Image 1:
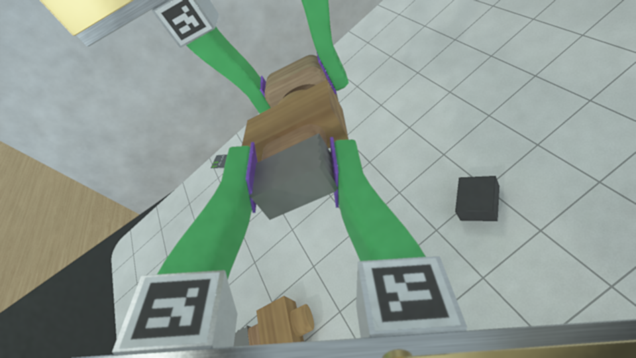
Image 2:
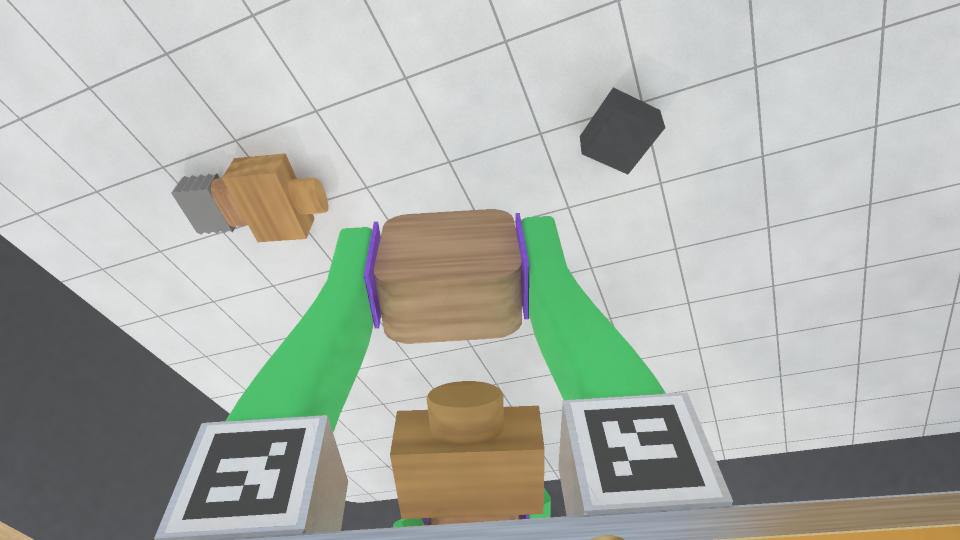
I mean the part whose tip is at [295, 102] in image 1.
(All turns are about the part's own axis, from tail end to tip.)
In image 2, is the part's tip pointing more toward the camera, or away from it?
Toward
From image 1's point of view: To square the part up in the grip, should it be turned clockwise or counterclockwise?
Clockwise
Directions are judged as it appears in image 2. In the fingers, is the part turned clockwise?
Yes
